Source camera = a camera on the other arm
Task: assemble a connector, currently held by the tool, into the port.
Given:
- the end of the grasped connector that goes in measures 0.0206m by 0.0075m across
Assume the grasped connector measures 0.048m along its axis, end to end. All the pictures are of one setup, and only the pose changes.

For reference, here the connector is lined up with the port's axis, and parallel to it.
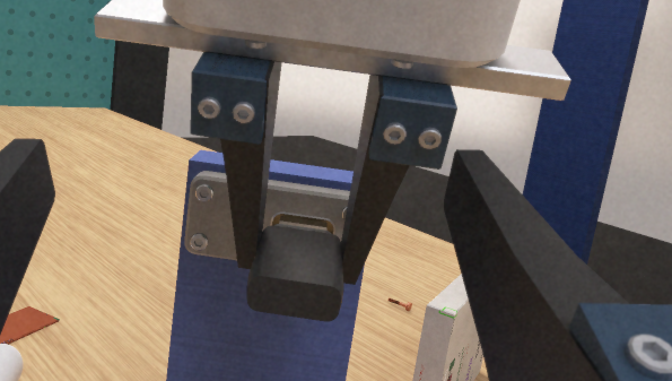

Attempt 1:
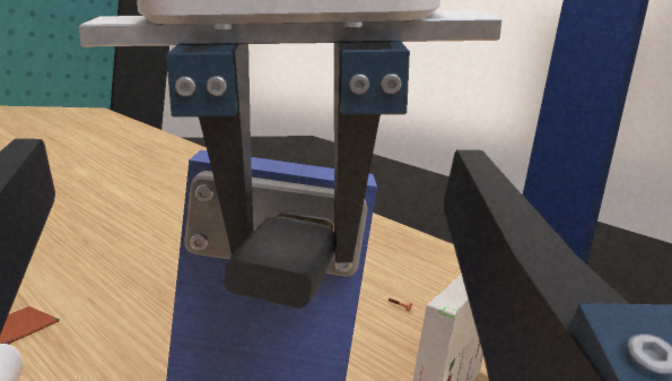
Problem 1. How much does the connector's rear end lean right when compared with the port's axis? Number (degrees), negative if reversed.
-9
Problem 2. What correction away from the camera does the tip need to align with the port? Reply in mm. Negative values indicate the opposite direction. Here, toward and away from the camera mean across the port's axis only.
0.1
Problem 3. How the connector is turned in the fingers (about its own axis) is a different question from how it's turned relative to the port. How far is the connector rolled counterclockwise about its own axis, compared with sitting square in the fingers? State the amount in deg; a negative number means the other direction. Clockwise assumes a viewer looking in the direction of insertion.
-9
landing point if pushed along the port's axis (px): (302, 227)

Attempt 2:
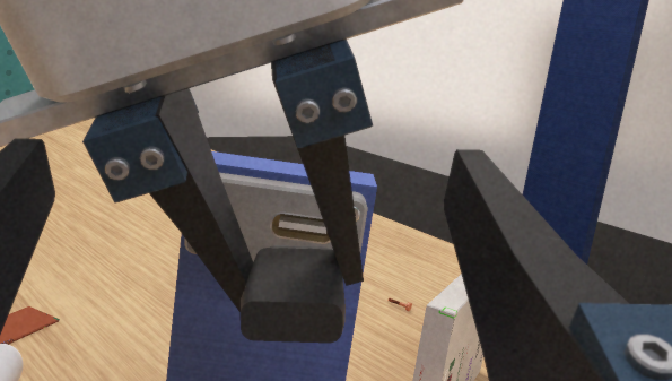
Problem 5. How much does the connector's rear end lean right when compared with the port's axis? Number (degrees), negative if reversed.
0
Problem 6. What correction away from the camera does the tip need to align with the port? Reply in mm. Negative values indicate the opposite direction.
-1.9
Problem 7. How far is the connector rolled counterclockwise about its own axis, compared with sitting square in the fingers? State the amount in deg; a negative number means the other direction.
-18
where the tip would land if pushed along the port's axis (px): (302, 233)

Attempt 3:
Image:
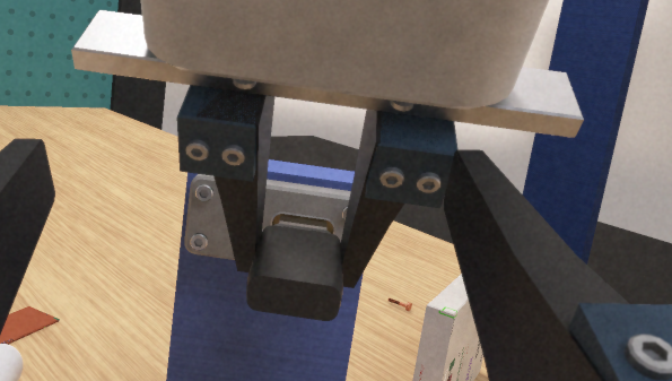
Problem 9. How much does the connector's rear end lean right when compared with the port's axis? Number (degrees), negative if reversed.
0
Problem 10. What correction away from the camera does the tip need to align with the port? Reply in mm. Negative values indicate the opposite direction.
0.0
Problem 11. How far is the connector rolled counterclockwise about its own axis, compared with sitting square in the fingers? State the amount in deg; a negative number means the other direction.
0
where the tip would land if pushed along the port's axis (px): (302, 228)

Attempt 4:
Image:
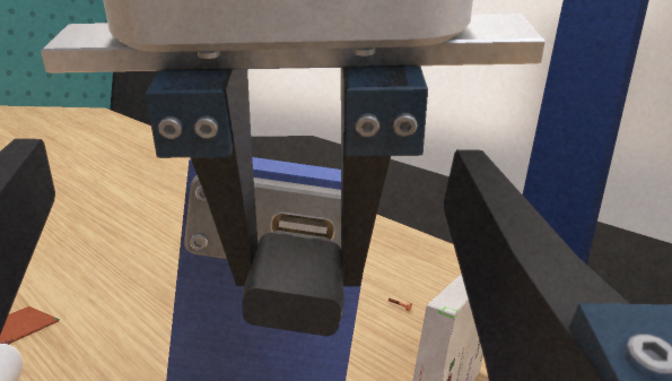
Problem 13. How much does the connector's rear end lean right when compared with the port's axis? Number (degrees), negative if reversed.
0
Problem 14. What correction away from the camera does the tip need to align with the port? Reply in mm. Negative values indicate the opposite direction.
0.0
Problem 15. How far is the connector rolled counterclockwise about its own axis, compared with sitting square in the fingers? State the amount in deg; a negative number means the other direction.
-9
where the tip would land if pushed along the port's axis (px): (302, 228)

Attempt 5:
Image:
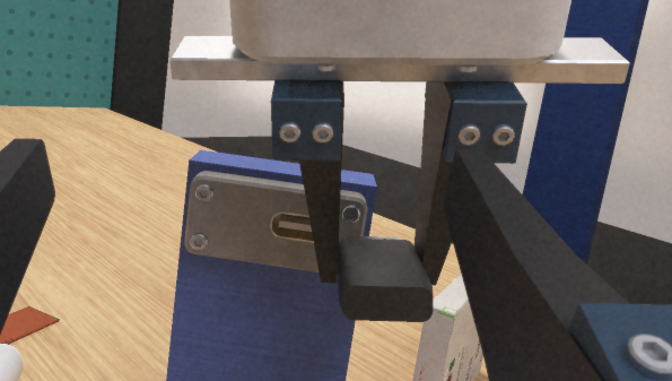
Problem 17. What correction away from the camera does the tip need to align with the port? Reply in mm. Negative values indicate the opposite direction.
-6.7
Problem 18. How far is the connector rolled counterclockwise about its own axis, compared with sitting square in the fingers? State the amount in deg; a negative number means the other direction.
0
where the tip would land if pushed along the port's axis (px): (372, 243)

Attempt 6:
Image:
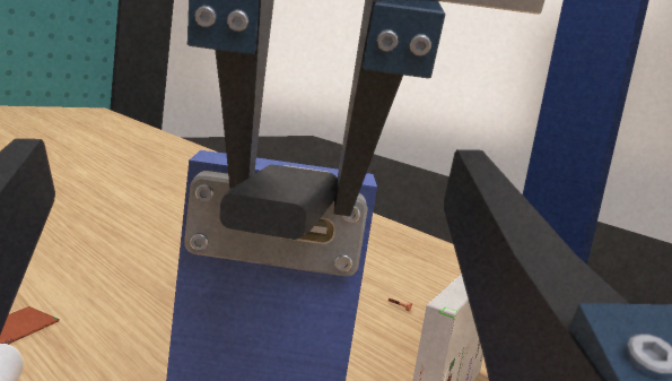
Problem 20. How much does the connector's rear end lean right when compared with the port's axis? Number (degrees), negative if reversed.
-11
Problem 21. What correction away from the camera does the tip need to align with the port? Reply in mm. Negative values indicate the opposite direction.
17.5
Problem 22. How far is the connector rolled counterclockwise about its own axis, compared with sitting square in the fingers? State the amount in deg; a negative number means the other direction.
3
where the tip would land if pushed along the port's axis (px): (305, 177)

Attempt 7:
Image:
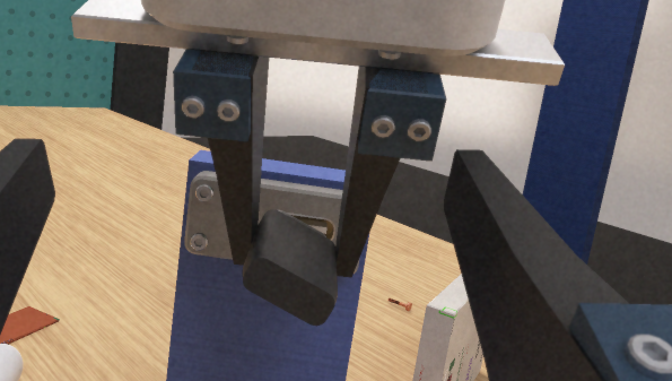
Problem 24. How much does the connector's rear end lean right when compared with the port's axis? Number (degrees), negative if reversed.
0
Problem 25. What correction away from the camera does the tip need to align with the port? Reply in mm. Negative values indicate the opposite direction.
2.5
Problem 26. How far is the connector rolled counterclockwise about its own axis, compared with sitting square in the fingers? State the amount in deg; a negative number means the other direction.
-24
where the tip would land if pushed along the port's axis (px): (299, 220)
